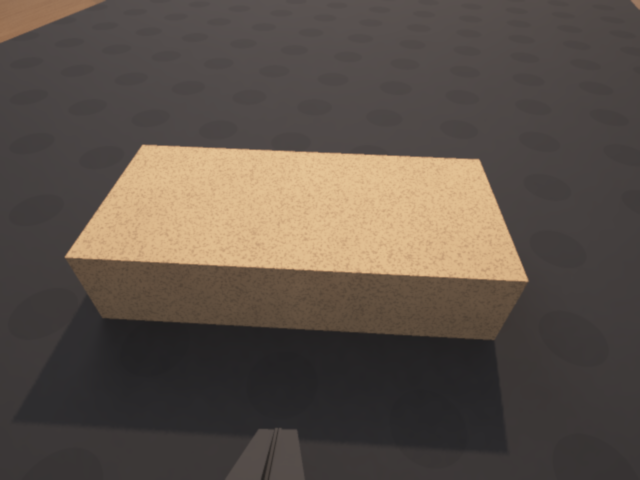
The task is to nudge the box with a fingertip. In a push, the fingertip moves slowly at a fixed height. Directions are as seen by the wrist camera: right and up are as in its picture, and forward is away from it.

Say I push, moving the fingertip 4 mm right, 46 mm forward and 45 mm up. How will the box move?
It slides along with almost no turn.
